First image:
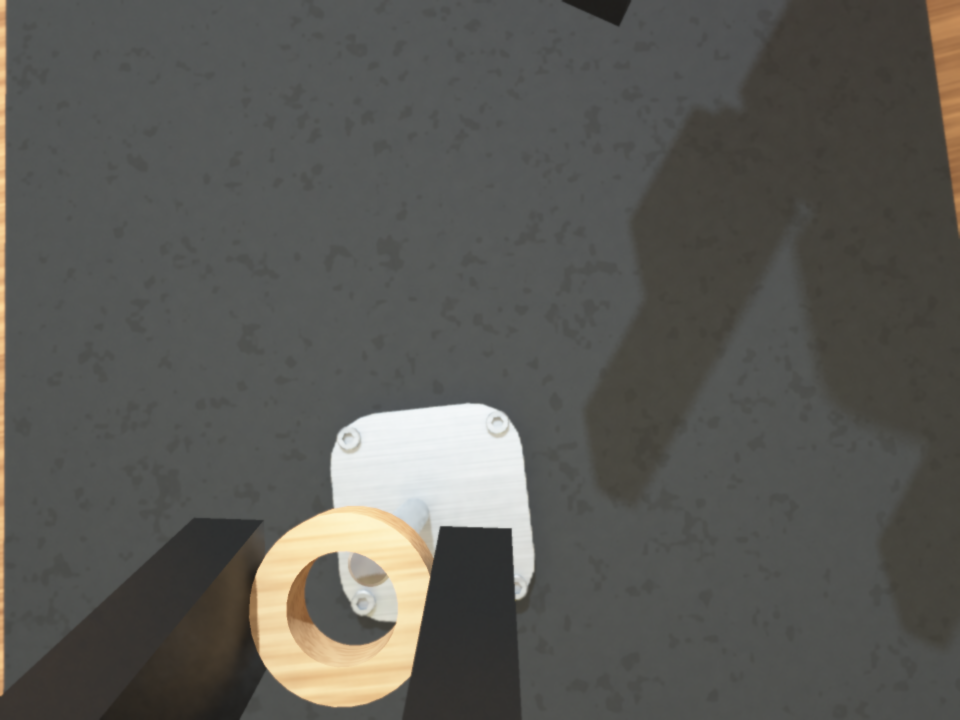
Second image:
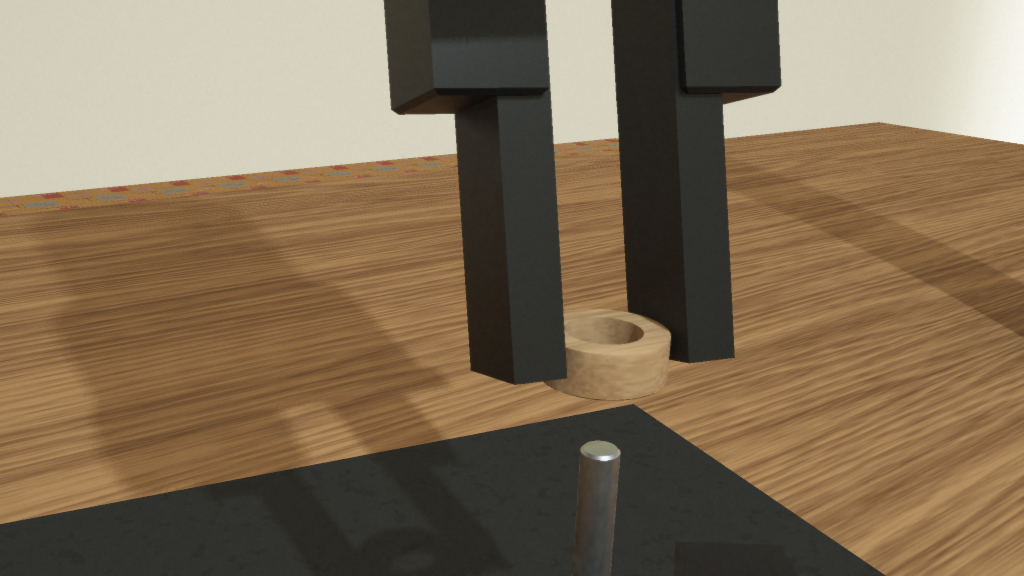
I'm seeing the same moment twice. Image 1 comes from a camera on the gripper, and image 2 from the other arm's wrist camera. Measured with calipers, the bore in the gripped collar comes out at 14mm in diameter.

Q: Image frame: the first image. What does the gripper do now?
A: It's lined up and straight, so guide it straight on.
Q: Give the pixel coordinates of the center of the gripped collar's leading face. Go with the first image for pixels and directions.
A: (355, 592)
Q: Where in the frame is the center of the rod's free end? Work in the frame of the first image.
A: (370, 563)
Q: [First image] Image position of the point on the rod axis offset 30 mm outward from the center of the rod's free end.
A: (323, 616)
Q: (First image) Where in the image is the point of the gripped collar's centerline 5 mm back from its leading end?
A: (347, 601)
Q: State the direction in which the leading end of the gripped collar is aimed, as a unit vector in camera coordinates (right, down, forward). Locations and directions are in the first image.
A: [0.03, 0.10, 0.99]
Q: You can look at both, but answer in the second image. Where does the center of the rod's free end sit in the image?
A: (600, 448)
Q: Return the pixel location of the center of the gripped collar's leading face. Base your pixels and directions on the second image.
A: (600, 374)
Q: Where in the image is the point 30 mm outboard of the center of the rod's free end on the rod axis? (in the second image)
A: (612, 291)
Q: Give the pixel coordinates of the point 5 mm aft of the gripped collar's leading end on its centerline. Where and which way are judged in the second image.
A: (602, 348)
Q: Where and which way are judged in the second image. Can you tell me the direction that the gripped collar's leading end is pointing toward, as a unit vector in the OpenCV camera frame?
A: [-0.04, 0.95, 0.30]
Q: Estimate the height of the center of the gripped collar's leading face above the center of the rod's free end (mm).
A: 14.2 mm
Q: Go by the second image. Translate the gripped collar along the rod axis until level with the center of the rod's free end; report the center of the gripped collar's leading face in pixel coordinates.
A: (595, 446)
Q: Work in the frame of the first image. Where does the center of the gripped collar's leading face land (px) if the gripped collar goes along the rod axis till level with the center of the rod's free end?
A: (373, 570)
